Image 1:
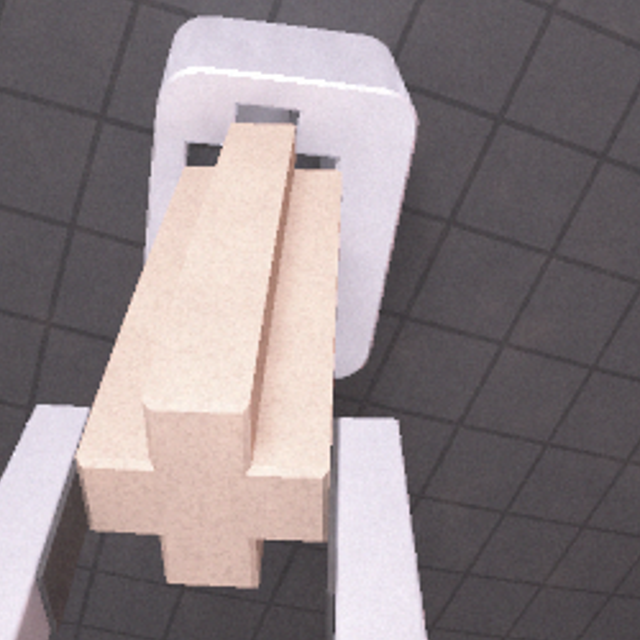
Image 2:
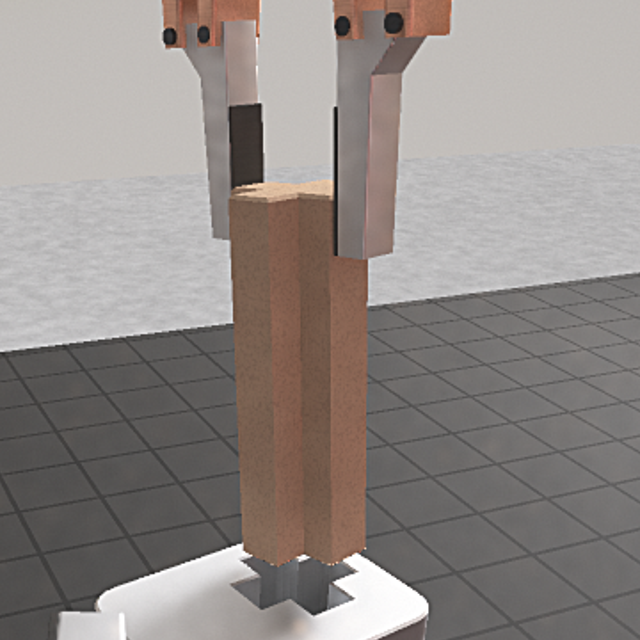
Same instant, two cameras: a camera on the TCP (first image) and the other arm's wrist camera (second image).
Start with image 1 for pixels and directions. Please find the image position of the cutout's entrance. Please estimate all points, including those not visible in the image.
[258, 178]
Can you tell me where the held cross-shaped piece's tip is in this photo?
[263, 195]
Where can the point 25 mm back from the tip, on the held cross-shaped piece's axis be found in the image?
[252, 244]
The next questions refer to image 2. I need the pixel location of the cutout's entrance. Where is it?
[294, 578]
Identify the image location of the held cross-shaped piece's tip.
[303, 541]
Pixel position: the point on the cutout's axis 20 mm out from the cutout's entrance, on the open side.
[298, 523]
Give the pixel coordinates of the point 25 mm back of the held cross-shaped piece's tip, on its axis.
[302, 467]
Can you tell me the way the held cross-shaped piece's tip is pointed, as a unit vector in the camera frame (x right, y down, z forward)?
[0.04, 0.92, 0.39]
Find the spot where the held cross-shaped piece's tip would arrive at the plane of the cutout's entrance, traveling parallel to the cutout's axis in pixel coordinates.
[301, 577]
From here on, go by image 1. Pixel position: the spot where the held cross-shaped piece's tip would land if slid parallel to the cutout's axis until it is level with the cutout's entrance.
[262, 172]
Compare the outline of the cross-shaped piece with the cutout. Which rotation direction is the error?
Counterclockwise
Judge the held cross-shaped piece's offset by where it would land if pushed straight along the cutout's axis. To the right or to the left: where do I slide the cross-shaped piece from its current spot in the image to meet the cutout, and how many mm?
To the left, 1.0 mm
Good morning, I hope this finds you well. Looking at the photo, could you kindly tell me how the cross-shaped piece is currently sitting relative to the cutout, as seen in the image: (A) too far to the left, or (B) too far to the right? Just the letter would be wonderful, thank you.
B
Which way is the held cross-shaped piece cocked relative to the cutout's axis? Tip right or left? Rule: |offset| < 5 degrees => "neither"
right
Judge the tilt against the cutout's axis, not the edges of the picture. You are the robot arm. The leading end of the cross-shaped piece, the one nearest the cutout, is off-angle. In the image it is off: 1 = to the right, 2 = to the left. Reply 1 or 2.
1
